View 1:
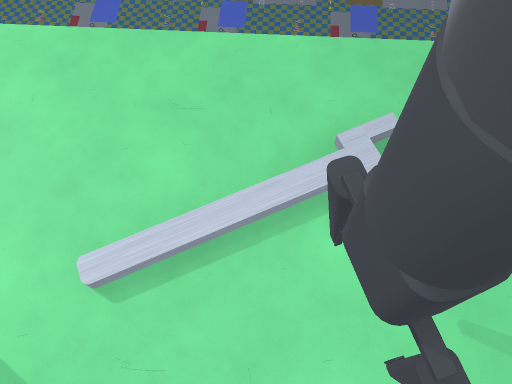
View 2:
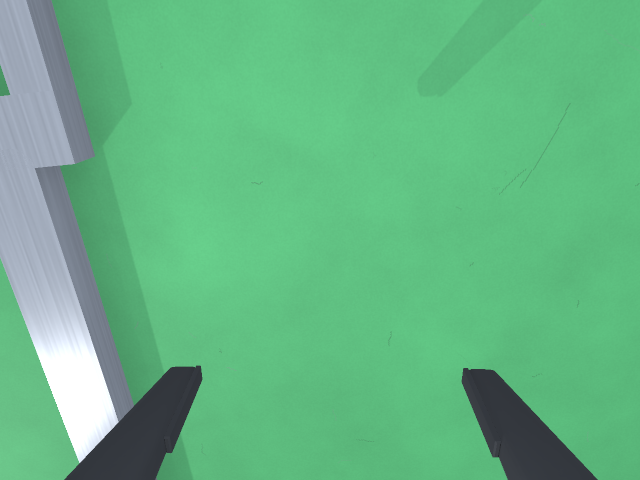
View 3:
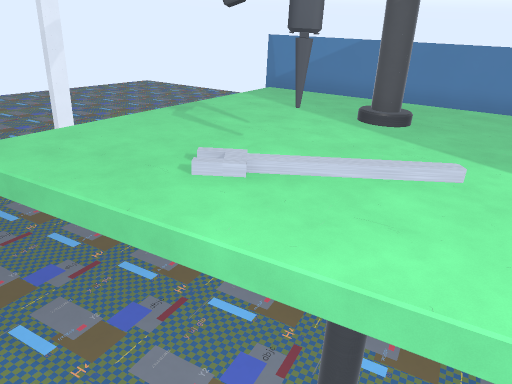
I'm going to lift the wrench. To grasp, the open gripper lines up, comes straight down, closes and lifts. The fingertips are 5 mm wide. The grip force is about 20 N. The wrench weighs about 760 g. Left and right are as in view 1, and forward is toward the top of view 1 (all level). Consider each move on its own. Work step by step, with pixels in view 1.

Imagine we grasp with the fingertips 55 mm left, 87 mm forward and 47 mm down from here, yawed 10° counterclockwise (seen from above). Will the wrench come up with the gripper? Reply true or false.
Open fingertips: (246, 163) and (291, 237)
Their height above the table: 7 mm
Way in: clear.
The fingers overlap it by 6 mm from their tips.
Width at the pads: 22 mm
Once gripped, the pads press on it about 5° from head-on.
Weight: about 760 g
Center of mass: (268, 197), 2 mm horizontally from the middle of where it's gripped
The pads can hold that.
Answer: true

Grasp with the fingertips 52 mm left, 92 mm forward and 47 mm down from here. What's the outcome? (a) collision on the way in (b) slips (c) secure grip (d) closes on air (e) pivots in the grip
Open fingertips: (257, 155) and (287, 234)
Their height above the table: 7 mm
Way in: clear.
The fingers overlap it by 6 mm from their tips.
Width at the pads: 23 mm
Once gripped, the pads press on it about 5° from head-on.
Weight: about 760 g
Center of mass: (268, 197), 4 mm horizontally from the middle of where it's gripped
The pads can hold that.
Answer: c

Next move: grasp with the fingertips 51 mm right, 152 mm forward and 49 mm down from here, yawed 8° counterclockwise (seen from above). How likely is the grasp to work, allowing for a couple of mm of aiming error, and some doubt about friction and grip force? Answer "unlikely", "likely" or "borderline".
Open fingertips: (370, 97) and (419, 162)
Their height above the table: 5 mm
Way in: a finger hits the wrench at (420, 158).
Answer: unlikely

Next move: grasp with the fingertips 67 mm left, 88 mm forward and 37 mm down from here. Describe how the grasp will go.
Open fingertips: (238, 154) and (267, 236)
Their height above the table: 17 mm
Way in: clear.
Between the pads: nothing. They close 4 mm short of it.
Answer: The fingers miss it, and close on air.

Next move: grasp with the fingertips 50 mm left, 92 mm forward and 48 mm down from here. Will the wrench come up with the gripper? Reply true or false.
Open fingertips: (260, 156) and (290, 235)
Their height above the table: 6 mm
Way in: clear.
The fingers overlap it by 7 mm from their tips.
Width at the pads: 23 mm
Once gripped, the pads press on it about 5° from head-on.
Weight: about 760 g
Center of mass: (268, 197), 6 mm horizontally from the middle of where it's gripped
The pads can hold that.
Answer: true

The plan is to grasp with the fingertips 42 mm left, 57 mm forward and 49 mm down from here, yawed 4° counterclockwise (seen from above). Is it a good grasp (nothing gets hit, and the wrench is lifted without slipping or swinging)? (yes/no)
Open fingertips: (267, 196) and (306, 280)
Their height above the table: 6 mm
Way in: a finger hits the wrench at (269, 190).
Answer: no
